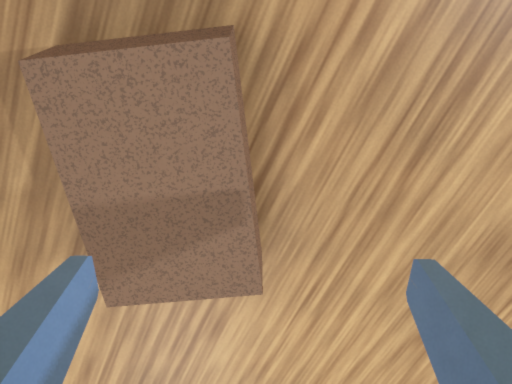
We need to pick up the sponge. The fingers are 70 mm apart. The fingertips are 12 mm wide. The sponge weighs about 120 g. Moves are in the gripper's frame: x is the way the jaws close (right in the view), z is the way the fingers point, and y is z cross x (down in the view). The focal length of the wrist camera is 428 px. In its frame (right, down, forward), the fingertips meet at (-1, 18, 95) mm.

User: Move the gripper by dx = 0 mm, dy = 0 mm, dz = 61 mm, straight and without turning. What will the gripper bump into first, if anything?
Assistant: The sponge

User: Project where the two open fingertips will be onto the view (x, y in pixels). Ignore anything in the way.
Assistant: (153, 160) and (353, 163)
